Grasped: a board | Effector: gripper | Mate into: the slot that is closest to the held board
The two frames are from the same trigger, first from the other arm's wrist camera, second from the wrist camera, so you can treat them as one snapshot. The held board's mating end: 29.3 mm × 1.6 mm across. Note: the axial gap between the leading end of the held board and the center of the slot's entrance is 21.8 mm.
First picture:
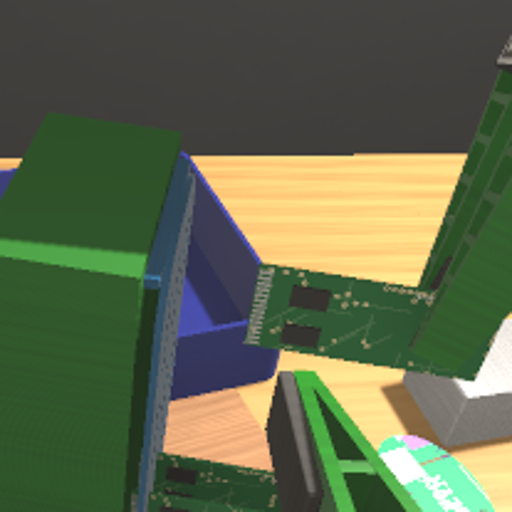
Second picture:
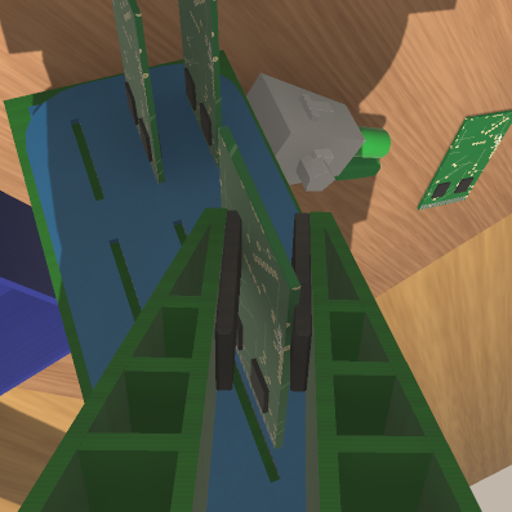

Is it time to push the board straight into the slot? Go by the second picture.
Yes. It's lined up and straight, so guide it straight in.
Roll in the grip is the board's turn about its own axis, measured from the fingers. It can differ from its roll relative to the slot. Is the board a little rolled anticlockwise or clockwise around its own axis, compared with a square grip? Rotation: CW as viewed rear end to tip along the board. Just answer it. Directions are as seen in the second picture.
anticlockwise
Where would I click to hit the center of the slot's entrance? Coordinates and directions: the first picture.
[175, 292]
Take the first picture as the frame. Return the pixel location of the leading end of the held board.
[251, 304]
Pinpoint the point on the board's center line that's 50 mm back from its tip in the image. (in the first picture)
[428, 333]
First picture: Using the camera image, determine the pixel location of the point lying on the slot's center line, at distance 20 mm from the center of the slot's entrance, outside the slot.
[245, 304]
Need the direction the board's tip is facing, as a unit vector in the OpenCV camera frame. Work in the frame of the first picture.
[-0.98, -0.16, 0.06]
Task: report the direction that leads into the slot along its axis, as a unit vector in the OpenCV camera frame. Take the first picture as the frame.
[-0.99, -0.16, 0.06]
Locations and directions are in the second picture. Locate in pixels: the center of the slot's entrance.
[252, 419]
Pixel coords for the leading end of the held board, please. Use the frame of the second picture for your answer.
[253, 383]
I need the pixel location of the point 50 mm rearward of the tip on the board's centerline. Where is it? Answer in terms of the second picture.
[255, 263]
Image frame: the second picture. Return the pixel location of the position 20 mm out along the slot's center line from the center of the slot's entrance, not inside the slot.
[252, 386]
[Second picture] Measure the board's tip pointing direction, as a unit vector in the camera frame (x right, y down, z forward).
[-0.10, 0.58, 0.81]
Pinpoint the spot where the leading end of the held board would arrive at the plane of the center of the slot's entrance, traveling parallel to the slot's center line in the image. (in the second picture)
[252, 419]
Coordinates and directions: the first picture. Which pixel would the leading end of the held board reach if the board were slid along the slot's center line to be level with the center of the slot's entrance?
[176, 292]
